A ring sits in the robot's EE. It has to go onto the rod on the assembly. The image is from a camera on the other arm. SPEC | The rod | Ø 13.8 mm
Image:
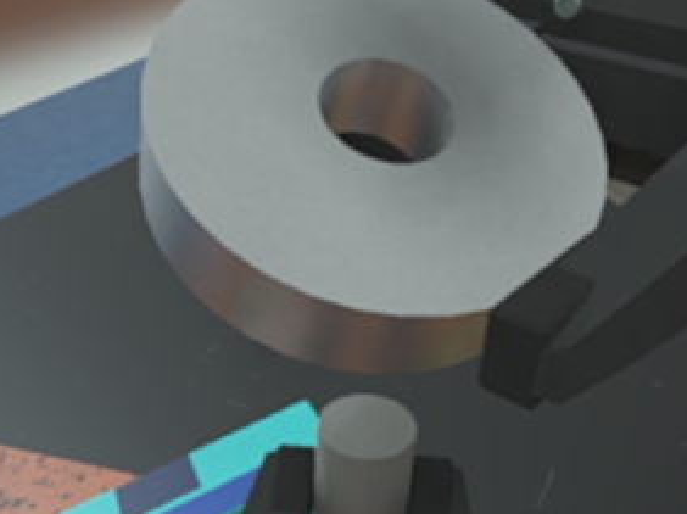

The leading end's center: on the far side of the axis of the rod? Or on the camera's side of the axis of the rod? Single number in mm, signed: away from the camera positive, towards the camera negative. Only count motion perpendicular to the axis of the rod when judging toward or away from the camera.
-2.0

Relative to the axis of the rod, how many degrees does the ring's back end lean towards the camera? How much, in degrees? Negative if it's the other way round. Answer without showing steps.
27

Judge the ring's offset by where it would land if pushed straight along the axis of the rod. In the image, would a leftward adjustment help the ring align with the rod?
No

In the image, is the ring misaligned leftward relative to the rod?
Yes

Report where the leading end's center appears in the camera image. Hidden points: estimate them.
(362, 180)

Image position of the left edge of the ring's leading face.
(145, 136)

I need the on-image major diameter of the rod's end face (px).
99

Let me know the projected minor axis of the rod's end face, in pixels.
64

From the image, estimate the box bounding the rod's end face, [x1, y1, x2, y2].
[317, 394, 416, 459]

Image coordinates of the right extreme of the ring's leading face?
(560, 220)

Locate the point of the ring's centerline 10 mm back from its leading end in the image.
(382, 123)

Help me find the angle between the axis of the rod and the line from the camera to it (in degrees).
51

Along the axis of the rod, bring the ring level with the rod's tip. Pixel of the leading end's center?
(344, 433)
